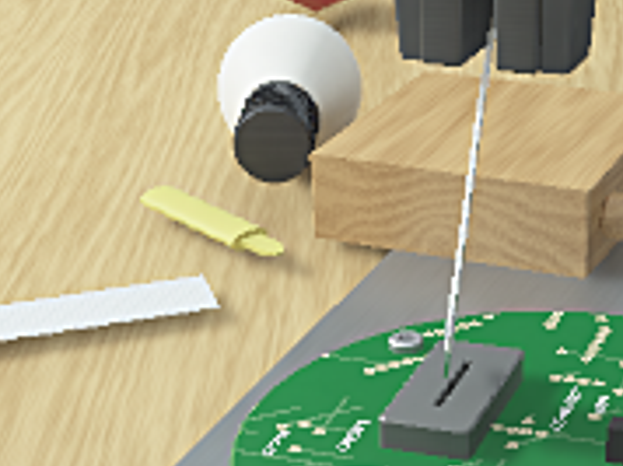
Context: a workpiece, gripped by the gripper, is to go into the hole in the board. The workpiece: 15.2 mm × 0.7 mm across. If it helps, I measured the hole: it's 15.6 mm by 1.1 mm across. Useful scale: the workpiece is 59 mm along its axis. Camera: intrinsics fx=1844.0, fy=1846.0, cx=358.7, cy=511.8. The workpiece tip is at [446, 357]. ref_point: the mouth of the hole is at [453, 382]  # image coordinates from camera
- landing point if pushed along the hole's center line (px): [446, 388]
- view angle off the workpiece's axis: 67°
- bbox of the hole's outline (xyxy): [434, 360, 472, 405]

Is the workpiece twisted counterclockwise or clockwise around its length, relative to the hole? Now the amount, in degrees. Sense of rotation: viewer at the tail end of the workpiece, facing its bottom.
counterclockwise, 18°

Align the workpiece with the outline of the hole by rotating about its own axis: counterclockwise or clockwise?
clockwise

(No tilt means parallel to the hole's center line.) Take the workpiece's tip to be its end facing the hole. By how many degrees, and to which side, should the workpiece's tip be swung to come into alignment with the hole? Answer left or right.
8 degrees, right

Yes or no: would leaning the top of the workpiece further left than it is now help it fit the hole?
yes
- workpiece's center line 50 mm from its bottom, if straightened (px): [441, 35]

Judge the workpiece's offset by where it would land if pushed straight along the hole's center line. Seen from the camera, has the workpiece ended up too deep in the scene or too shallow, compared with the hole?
Too shallow

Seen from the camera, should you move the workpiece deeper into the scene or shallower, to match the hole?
Deeper

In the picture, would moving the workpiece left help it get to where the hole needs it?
No

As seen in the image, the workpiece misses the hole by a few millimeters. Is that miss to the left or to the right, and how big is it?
To the left, 1.1 mm
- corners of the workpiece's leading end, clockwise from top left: [444, 338], [448, 339], [447, 377], [443, 377]
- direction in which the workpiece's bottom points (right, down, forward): [-0.11, 0.88, 0.47]
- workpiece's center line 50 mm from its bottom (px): [491, 32]
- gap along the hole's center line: 5.3 mm
